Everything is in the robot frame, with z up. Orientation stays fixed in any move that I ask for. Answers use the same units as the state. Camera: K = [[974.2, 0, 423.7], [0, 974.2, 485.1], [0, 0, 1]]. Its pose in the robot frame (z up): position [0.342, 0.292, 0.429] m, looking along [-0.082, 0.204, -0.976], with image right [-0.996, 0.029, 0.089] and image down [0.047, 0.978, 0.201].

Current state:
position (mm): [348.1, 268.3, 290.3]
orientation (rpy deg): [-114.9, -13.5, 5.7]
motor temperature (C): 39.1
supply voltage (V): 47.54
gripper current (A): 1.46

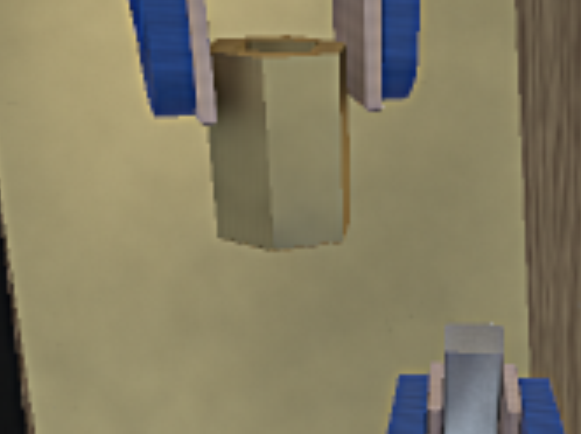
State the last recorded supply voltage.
47.54 V
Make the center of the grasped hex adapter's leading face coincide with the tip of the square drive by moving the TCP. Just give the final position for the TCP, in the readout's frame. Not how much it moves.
[319.6, 285.3, 278.6]
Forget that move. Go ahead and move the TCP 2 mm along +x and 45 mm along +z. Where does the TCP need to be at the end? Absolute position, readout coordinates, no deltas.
[350.1, 268.3, 335.3]
